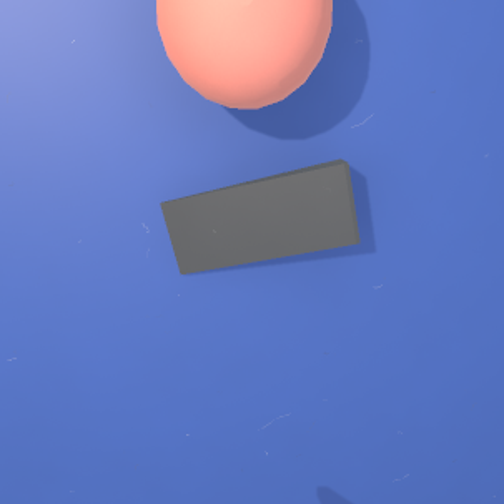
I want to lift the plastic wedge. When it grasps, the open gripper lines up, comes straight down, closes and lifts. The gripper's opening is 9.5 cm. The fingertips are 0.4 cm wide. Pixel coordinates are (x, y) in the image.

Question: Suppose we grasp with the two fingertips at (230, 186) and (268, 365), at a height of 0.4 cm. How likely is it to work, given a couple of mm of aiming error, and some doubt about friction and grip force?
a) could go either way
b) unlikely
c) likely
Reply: a
